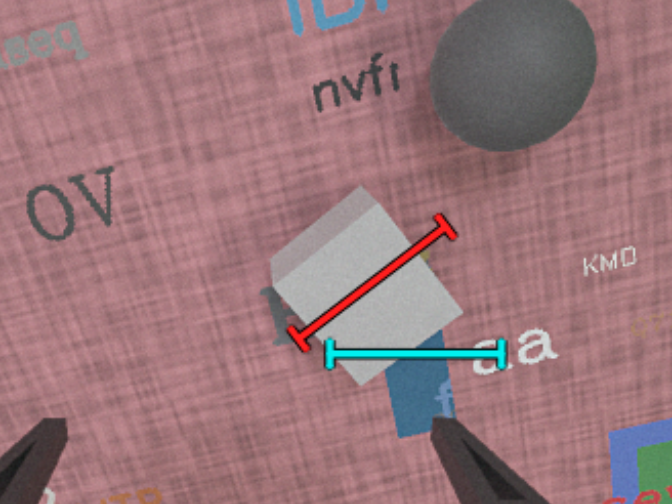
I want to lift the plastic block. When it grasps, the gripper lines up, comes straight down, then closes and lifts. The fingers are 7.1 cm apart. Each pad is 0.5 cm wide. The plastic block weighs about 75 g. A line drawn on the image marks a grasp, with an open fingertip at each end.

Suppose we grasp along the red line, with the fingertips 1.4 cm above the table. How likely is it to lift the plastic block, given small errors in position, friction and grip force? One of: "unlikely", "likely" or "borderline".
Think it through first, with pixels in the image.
Open fingertips: [298, 338] and [445, 226]
Way in: clear.
The fingers overlap it by 2.1 cm from their tips.
Width at the pads: 4.5 cm
Once gripped, the pads press on it head-on.
Weight: about 75 g
Center of mass: [360, 283], 0.4 cm horizontally from the middle of where it's gripped
The pads can hold that.
Answer: likely
